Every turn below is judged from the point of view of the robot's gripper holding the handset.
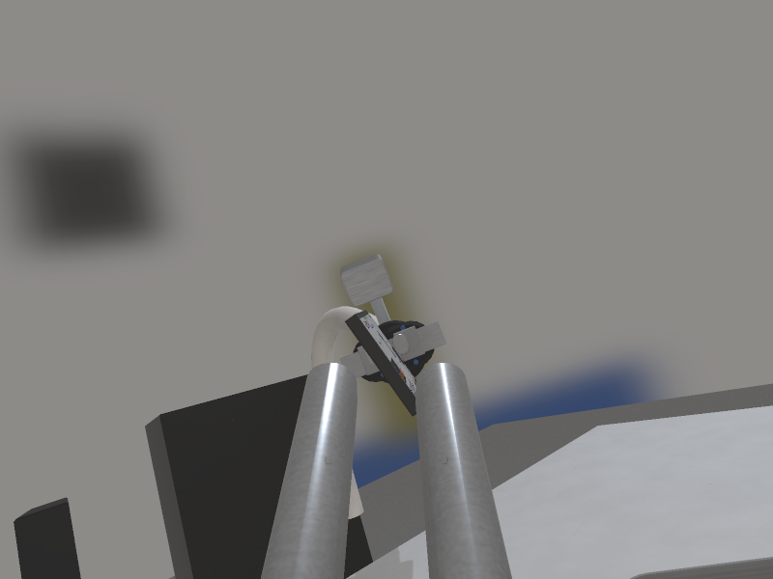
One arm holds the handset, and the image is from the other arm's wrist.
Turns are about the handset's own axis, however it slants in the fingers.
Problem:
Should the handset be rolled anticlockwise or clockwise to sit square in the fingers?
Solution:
Anticlockwise
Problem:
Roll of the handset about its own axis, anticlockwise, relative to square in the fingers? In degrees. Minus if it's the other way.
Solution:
-15
